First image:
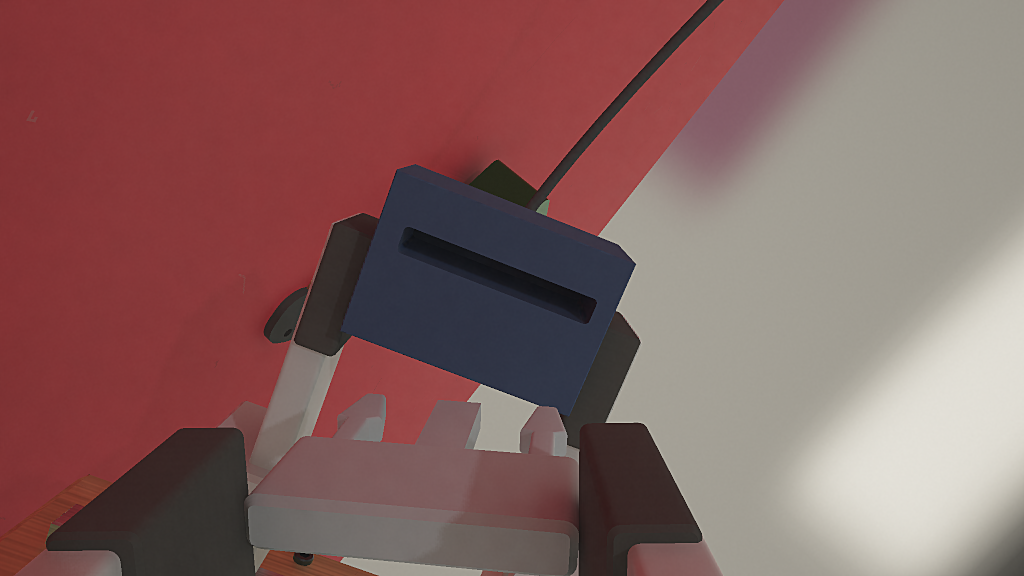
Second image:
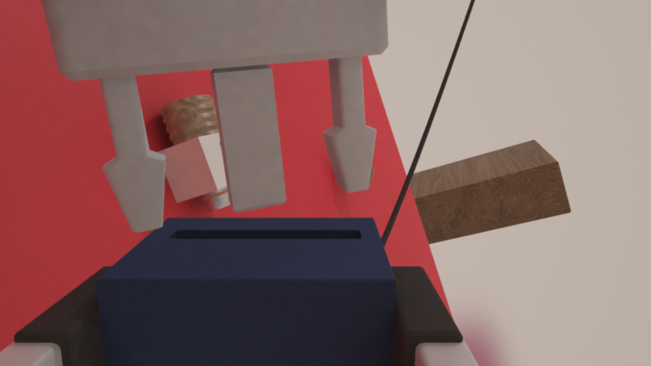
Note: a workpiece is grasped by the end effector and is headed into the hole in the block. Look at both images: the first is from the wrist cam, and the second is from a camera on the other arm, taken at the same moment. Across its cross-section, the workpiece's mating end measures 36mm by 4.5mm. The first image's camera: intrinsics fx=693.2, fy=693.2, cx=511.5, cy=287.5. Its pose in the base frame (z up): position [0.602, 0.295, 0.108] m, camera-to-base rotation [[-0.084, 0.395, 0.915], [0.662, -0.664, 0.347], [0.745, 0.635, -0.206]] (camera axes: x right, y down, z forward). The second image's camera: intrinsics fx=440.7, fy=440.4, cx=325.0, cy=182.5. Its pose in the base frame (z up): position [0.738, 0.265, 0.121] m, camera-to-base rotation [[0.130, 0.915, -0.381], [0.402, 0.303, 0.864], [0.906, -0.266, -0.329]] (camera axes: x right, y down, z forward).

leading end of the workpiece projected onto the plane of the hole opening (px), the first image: [465, 387]
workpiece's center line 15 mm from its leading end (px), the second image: [243, 95]
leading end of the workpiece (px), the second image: [257, 204]
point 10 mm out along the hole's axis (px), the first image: [496, 288]

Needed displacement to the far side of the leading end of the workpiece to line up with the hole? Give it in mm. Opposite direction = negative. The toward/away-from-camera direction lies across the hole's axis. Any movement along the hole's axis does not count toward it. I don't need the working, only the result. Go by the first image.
-22

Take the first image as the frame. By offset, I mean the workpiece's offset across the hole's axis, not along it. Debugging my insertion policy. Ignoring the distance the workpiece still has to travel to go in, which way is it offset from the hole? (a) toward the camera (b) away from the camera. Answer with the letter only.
b
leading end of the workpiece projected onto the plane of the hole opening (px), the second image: [260, 284]

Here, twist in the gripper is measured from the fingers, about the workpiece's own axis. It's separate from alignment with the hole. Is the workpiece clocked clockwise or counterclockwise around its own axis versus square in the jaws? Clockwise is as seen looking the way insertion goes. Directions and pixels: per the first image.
clockwise

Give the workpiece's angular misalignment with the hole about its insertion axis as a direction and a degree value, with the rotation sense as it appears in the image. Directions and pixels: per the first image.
anticlockwise 19 deg

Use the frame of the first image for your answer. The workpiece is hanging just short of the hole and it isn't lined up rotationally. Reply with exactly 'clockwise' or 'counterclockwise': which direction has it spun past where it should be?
counterclockwise
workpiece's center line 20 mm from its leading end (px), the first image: [434, 472]
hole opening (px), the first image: [497, 276]
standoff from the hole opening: 12 mm

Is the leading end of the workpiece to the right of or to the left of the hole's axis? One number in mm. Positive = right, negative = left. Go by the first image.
-2

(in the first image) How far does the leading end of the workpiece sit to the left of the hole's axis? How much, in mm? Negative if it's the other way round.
2
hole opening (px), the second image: [266, 234]

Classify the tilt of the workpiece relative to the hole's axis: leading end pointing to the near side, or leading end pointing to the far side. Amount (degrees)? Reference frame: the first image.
2° to the near side

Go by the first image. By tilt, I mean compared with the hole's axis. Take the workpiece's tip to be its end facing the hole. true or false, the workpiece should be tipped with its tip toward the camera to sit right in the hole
false
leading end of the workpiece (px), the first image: [459, 412]
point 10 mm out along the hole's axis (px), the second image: [264, 183]

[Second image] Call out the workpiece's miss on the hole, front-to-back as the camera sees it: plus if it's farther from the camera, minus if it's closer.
-22 mm

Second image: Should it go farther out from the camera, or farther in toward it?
Farther out from the camera, 22 mm.
